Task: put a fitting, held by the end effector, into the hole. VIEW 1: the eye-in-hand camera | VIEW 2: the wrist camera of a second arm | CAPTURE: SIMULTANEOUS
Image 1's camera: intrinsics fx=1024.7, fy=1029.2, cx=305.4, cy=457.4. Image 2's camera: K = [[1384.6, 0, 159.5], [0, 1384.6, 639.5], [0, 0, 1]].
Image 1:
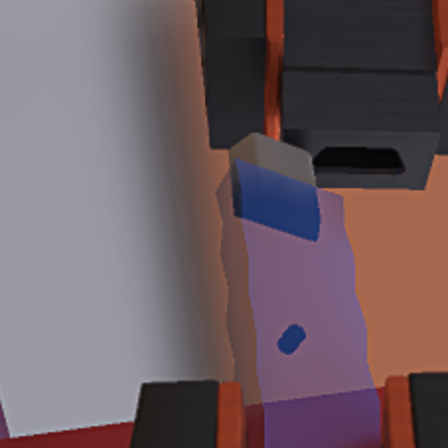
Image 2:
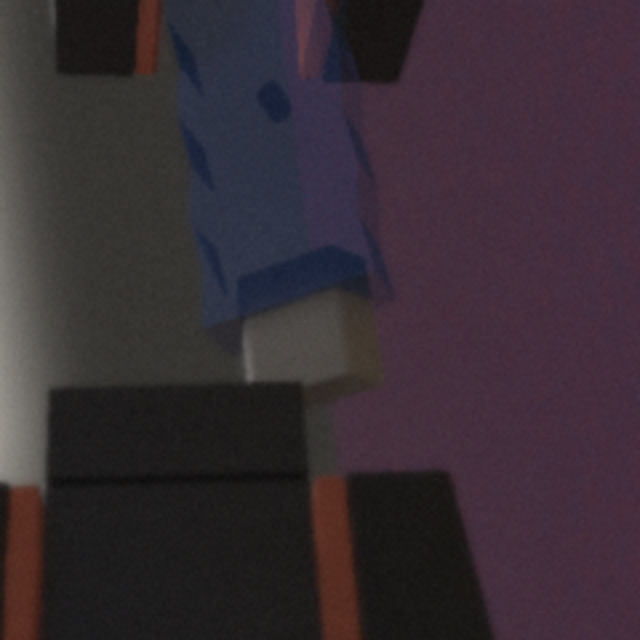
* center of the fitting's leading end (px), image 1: [274, 153]
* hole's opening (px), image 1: [357, 160]
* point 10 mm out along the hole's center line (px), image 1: [361, 250]
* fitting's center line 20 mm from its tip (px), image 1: [295, 314]
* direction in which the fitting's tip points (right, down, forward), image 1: [-0.10, -0.84, 0.53]
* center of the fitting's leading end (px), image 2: [310, 396]
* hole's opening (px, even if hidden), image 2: [176, 433]
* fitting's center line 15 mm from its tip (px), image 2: [280, 182]
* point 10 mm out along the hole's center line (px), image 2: [172, 311]
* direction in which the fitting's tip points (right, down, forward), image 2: [0.10, 0.95, -0.29]
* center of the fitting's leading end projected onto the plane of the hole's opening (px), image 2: [311, 408]
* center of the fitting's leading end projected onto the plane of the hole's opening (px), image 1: [274, 145]
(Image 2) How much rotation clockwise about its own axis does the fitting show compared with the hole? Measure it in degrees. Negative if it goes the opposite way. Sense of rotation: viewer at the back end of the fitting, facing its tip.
26
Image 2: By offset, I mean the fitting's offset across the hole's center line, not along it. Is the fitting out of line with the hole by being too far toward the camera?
Yes
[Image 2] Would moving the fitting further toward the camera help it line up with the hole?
No
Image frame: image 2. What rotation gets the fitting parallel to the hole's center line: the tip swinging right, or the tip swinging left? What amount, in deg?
4° left
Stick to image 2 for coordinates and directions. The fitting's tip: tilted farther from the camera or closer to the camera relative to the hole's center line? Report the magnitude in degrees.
13° farther
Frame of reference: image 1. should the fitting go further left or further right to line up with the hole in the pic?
further right
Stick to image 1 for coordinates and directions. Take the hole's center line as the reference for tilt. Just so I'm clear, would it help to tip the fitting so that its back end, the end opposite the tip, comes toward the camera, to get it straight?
No
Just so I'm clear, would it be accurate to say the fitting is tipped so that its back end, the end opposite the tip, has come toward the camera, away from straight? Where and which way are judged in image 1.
Yes
